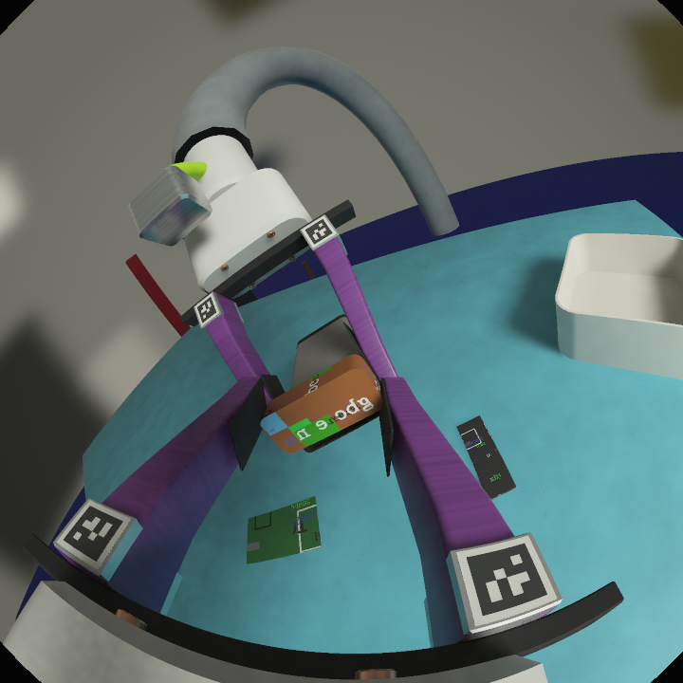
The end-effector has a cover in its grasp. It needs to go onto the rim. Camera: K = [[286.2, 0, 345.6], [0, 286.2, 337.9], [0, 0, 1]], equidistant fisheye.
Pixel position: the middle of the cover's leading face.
(321, 397)
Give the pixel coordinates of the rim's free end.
(337, 423)
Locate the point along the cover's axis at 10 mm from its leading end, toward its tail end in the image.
(320, 409)
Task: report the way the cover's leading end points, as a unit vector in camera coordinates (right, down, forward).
[-0.01, -0.33, 0.94]
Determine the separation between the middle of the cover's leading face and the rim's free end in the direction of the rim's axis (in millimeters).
2.4
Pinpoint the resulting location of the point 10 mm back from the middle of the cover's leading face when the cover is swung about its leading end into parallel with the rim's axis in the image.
(322, 409)
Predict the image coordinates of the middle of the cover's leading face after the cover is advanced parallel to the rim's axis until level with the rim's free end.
(321, 394)
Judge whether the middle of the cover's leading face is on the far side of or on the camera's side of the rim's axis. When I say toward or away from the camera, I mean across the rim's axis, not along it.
camera's side
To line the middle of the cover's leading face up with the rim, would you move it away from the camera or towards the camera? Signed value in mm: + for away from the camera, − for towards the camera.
16.3
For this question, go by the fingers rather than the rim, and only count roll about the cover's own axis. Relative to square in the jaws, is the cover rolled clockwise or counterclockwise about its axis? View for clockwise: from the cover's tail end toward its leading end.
counterclockwise
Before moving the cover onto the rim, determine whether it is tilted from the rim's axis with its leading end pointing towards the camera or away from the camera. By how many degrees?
0°
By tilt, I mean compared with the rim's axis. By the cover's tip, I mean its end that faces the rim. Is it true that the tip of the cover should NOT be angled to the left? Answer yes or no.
no
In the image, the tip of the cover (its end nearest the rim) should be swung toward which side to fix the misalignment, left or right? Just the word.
left
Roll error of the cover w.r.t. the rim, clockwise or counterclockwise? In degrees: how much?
1° counterclockwise
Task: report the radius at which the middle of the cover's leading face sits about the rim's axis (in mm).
17.4
